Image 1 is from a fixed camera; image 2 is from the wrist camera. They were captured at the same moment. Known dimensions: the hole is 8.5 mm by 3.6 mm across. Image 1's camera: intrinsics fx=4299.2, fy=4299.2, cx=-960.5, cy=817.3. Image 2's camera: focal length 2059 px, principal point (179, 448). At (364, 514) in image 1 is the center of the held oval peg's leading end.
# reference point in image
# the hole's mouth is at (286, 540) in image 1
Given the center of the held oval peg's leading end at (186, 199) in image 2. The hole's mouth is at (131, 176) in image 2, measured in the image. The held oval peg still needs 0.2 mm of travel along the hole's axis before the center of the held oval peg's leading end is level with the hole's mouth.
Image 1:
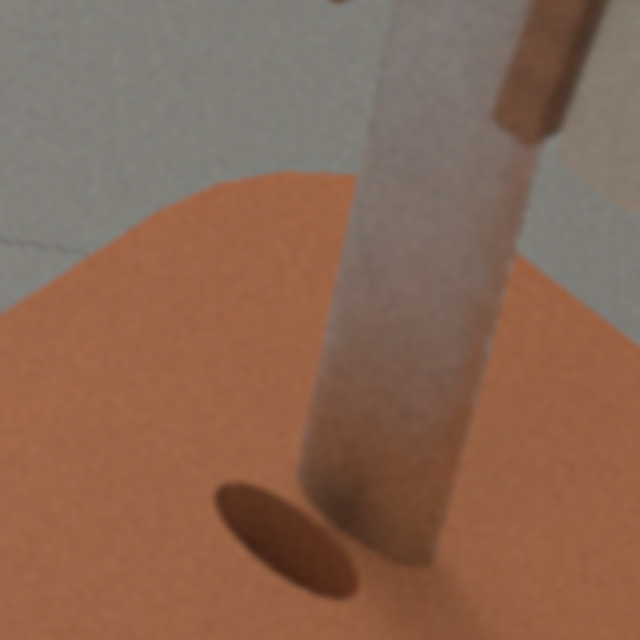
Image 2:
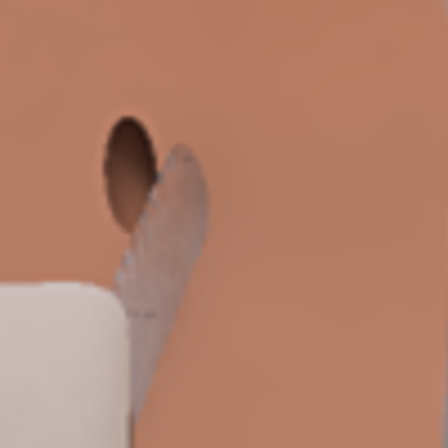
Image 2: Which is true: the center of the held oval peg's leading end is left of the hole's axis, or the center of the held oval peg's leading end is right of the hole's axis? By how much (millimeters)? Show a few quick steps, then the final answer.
Tip at (186, 199), hole at (131, 176)
Gap along the axis ≈ 0.2 mm
Pushed straight in, it lands at (186, 197)
Its miss has a component of 59.4 px right
Scale that way ≈ 15.48 px/mm
Offset = 59.4 / 15.48 = 3.8 mm
So: right, 3.8 mm

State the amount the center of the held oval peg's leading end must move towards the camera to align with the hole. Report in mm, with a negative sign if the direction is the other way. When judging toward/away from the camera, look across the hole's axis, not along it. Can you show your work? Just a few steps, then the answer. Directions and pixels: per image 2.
Image 2: tip at (186, 199), hole at (131, 176)
Image 1: tip at (364, 514), hole at (286, 540)
Let g be the gap along the axis, d the offset away from image 2's camera, and s the offset to the right in image 2
s ≈ 3.8 mm
In image 2 it looks 0.0 mm out along the axis: 0.47 g + 0.88 d - 0.03 s = 0.0
In image 1 it looks 1.8 mm out along the axis: 0.62 g - 0.64 d + 0.44 s = 1.8
Solving: g = 0.2 mm, d = 0.0 mm
So: 0.0

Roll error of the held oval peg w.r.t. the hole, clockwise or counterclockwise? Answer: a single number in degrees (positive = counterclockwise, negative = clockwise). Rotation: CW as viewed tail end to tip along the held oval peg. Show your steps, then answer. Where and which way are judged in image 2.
Across its tip, its midline runs from (164, 199) to (208, 199)
Matched to the hole, that would run from (164, 197) to (208, 200)
So it's rolled about 4° counterclockwise
So: +4

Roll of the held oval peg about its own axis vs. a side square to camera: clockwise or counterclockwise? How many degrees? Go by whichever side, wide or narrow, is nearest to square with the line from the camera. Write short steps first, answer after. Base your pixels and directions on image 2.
Across its tip, its midline runs from (164, 199) to (208, 199)
Square to the camera, that would run from (165, 190) to (207, 207)
So it's rolled about 25° counterclockwise
So: counterclockwise, 25 degrees
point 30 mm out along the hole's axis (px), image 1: (387, 86)
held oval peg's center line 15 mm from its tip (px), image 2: (138, 317)
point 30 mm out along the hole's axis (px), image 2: (33, 426)
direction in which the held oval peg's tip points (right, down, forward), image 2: [0.19, -0.56, 0.81]
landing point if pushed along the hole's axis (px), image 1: (364, 518)
